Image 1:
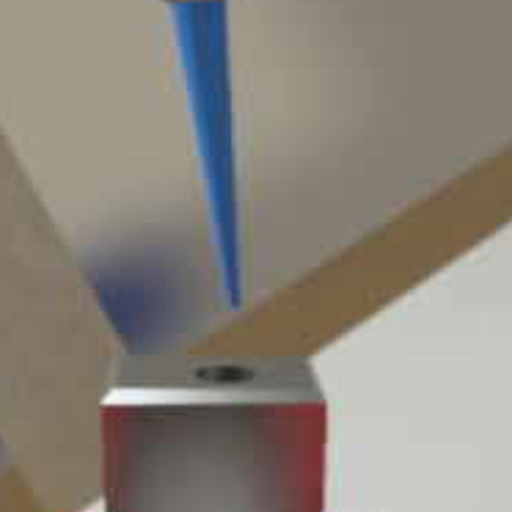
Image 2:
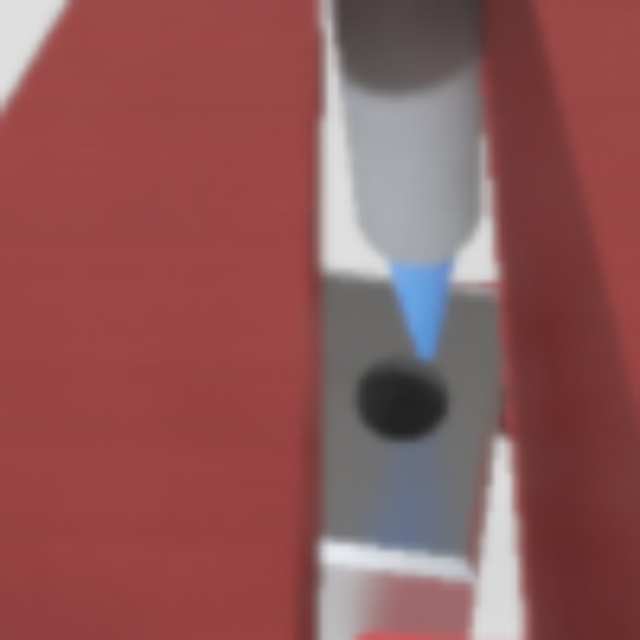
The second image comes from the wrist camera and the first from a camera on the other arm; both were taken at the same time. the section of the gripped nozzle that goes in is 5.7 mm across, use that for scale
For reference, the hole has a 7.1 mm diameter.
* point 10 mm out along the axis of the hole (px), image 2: (404, 348)
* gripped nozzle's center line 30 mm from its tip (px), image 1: (201, 27)
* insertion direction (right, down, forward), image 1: [0.00, 0.96, 0.29]

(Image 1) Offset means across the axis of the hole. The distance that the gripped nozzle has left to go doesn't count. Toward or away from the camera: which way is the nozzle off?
Toward the camera

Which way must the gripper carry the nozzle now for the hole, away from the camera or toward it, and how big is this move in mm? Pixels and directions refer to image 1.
Away from the camera, 1 mm.
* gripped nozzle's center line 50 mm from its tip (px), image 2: (413, 112)

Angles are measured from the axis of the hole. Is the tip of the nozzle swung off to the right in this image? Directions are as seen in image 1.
Yes.

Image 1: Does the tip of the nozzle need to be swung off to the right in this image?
No.
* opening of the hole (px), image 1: (226, 374)
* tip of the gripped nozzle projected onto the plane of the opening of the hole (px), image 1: (234, 377)
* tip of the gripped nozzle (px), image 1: (235, 307)
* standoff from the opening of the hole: 0.008 m
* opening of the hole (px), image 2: (402, 398)
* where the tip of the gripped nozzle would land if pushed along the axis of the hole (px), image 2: (424, 390)
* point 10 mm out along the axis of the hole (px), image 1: (227, 284)
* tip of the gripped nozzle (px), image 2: (426, 352)

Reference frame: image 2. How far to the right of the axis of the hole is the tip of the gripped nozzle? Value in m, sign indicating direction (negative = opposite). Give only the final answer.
0.002

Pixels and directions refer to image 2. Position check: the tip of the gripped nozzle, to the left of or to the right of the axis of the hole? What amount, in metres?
right, 0.002 m
